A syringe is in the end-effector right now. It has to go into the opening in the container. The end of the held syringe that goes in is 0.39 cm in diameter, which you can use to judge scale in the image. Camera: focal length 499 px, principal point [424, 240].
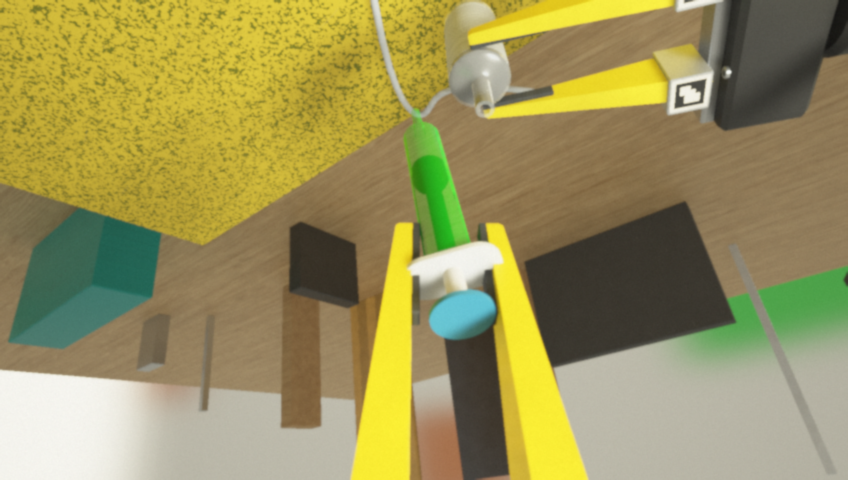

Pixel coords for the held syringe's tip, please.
[415, 111]
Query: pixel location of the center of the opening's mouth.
[485, 109]
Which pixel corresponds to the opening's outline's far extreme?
[485, 114]
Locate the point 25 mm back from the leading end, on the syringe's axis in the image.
[422, 141]
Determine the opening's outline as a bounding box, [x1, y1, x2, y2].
[479, 104, 490, 114]
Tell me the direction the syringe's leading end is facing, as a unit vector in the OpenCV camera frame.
[-0.12, -0.64, 0.76]
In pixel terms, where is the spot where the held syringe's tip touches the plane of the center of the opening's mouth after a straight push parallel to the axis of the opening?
[415, 110]
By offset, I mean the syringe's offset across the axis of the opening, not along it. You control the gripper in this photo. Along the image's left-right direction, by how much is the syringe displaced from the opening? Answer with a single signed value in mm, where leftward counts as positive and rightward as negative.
+28 mm
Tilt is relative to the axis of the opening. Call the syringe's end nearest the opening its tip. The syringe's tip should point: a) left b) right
b
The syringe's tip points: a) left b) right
a
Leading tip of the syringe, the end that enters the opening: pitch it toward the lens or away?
Toward the lens
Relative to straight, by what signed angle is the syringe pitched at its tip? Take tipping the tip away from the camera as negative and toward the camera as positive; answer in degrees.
-4°
